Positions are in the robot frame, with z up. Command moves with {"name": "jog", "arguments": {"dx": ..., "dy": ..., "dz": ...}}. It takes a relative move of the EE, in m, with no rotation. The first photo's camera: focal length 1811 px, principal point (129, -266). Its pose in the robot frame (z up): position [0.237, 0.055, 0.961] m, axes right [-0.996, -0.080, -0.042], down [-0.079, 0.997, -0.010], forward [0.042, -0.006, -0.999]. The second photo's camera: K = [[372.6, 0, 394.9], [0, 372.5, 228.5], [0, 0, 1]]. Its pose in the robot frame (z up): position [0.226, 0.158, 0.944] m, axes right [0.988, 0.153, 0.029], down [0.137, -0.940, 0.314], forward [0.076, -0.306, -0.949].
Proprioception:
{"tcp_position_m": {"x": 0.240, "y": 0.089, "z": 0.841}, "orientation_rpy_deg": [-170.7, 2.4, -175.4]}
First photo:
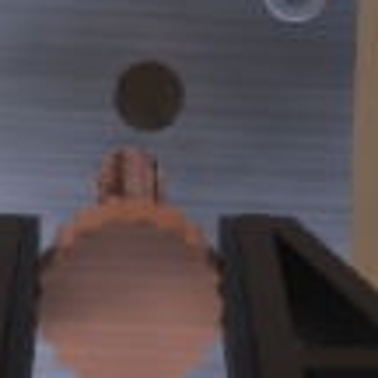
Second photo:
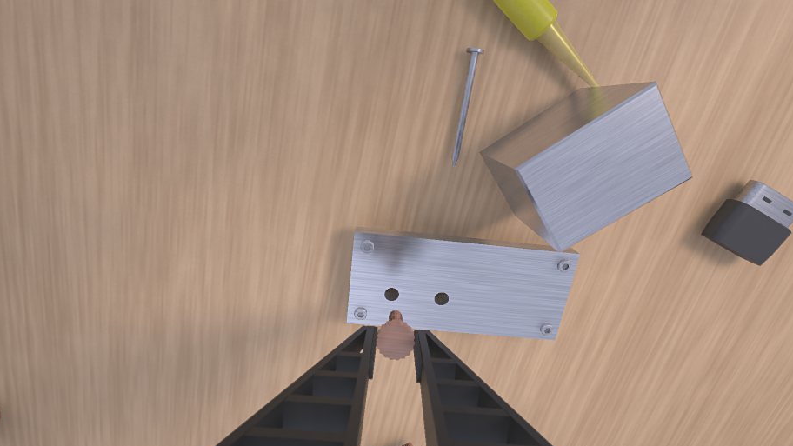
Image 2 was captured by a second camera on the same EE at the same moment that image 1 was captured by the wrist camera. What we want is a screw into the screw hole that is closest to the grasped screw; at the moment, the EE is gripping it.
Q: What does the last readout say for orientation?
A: [-170.7, 2.4, -175.4]
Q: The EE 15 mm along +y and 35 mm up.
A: {"name": "jog", "arguments": {"dx": 0.000, "dy": 0.015, "dz": 0.035}}
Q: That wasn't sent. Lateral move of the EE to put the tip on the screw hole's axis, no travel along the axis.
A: {"name": "jog", "arguments": {"dx": -0.001, "dy": -0.002, "dz": 0.000}}
